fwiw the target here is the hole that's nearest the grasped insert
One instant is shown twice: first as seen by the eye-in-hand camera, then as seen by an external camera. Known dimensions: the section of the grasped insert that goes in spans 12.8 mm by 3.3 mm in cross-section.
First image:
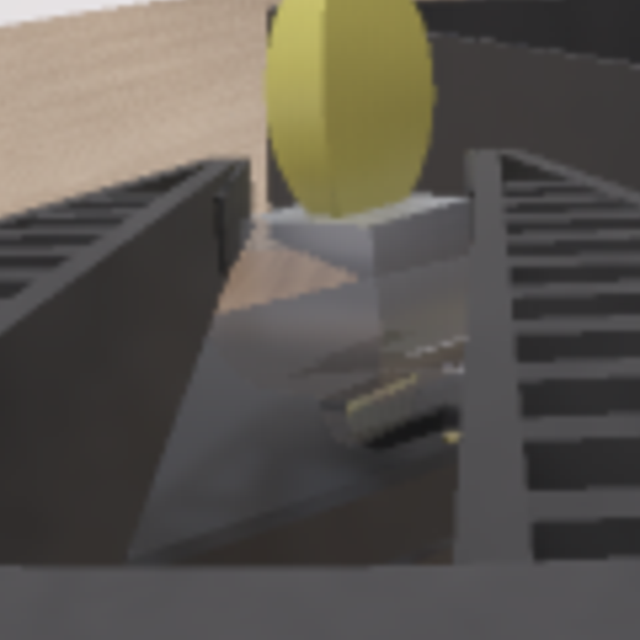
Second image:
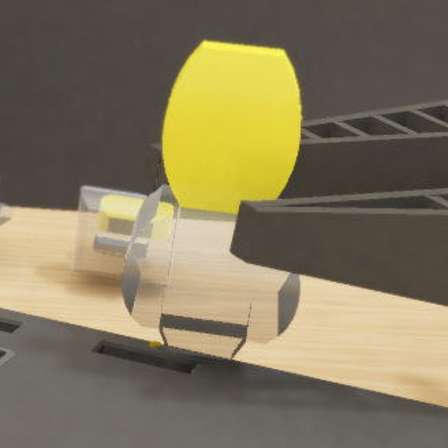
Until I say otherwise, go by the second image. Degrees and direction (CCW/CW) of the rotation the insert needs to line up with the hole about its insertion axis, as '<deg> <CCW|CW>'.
12 CW
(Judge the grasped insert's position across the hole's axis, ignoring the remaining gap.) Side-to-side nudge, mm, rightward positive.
-8 mm
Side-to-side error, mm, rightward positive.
8 mm
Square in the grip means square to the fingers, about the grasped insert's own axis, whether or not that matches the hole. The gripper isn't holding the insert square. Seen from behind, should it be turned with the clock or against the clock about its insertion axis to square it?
It should be turned against the clock.
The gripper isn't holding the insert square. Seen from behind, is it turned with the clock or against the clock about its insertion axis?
It's turned with the clock.
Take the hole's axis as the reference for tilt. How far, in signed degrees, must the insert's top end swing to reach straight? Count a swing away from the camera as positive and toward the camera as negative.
+4°
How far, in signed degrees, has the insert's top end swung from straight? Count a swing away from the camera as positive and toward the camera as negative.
-4°
